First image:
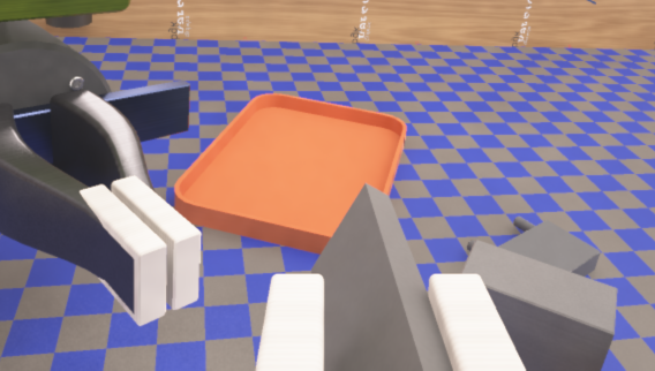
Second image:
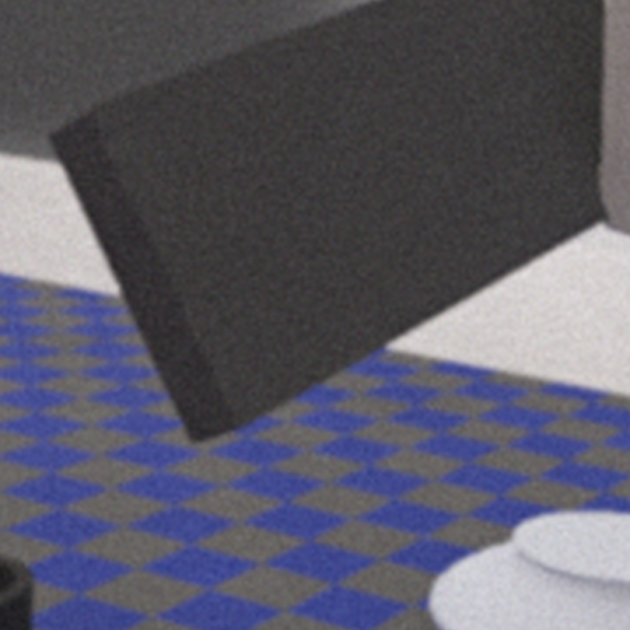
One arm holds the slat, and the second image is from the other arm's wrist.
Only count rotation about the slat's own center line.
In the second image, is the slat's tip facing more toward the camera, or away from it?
Toward
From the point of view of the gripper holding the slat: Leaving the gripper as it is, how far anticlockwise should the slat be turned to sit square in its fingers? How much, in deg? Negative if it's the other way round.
31
